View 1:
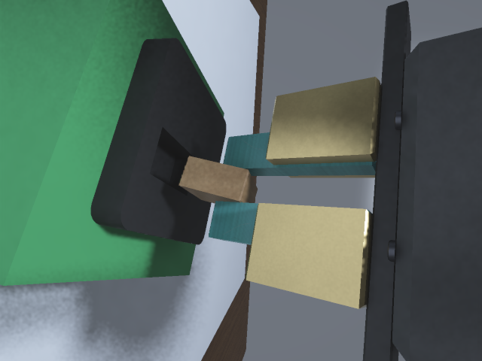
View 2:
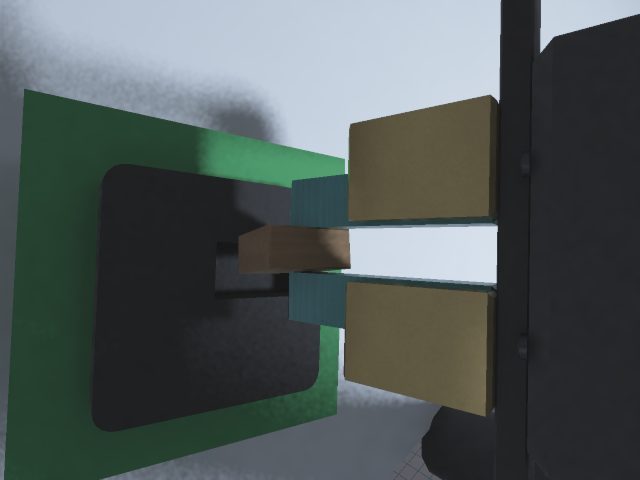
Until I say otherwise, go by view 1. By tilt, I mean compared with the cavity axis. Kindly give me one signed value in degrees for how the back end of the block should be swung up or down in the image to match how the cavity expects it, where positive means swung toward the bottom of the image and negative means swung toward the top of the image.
-7°
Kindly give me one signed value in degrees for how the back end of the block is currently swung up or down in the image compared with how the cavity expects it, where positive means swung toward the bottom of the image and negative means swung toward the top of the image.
+7°
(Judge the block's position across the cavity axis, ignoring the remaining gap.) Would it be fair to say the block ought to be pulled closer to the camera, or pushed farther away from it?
pushed
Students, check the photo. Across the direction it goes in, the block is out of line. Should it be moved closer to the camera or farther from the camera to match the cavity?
Farther
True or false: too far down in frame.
True
